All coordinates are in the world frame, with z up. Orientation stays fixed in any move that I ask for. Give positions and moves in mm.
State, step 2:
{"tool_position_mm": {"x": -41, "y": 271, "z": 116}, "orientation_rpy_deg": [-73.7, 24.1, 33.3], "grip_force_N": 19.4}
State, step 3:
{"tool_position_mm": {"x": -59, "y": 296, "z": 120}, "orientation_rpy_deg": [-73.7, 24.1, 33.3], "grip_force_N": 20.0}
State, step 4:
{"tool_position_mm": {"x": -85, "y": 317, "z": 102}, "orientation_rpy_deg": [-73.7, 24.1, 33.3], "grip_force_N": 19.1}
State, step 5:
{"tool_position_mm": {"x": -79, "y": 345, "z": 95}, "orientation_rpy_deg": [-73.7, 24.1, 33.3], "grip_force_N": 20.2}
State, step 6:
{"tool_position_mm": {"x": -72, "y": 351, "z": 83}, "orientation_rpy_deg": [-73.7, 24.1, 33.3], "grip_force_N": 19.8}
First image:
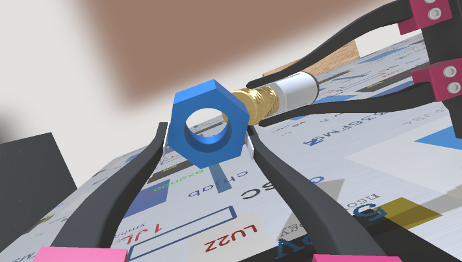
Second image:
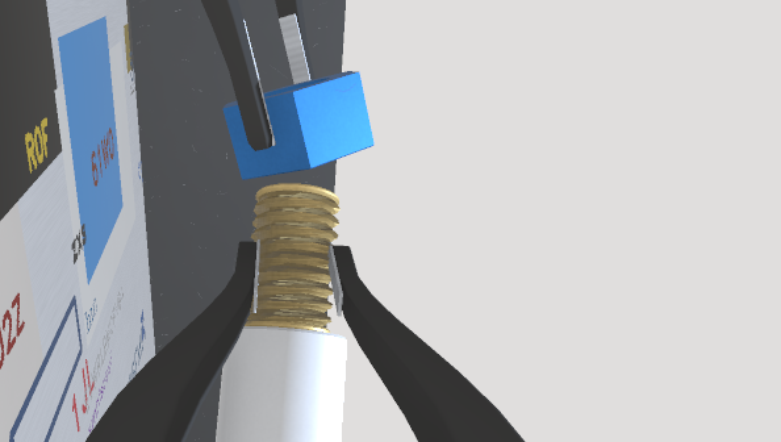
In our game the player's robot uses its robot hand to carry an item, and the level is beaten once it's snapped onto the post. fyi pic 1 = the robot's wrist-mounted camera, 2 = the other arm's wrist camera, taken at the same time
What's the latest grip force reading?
19.8 N
